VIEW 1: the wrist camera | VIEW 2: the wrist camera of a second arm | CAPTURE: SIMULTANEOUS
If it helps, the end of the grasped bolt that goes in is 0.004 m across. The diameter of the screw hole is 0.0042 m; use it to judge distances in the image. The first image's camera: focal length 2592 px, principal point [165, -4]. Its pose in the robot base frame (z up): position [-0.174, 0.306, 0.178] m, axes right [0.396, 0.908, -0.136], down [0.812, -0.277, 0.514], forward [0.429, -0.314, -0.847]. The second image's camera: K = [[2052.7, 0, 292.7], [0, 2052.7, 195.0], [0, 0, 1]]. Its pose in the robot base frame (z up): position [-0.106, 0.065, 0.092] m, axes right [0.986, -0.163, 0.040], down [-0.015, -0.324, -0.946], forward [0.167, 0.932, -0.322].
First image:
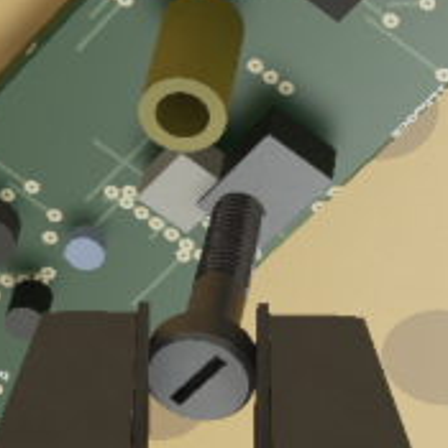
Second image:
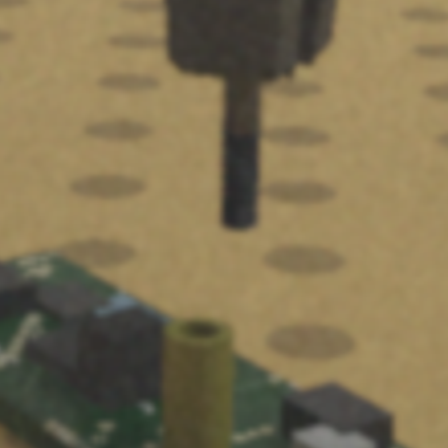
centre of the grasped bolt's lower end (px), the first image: [239, 212]
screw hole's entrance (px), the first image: [182, 115]
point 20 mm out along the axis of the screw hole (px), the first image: [144, 274]
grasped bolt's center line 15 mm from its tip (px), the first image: [207, 340]
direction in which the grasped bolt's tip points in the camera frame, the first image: [0.17, -0.51, 0.84]
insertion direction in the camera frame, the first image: [0.14, -0.51, 0.85]
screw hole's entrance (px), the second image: [199, 329]
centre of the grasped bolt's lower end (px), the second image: [239, 225]
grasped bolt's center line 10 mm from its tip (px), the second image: [241, 125]
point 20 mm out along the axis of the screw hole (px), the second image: [205, 128]
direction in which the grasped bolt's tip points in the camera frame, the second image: [-0.03, 0.94, 0.35]
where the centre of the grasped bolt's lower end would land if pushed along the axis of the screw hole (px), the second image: [236, 312]
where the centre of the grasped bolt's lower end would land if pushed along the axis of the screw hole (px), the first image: [253, 143]
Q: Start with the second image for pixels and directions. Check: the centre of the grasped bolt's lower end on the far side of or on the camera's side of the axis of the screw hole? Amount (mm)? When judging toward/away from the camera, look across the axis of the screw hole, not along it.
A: far side, 4.6 mm
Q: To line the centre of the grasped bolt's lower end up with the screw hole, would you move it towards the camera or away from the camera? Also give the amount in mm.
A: towards, 4.6 mm
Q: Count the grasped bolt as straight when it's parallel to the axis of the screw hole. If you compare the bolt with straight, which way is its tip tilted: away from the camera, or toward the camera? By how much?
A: Away from the camera, 1.8 degrees
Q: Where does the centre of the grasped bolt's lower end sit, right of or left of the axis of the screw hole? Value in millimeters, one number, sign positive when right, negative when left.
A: +3.5
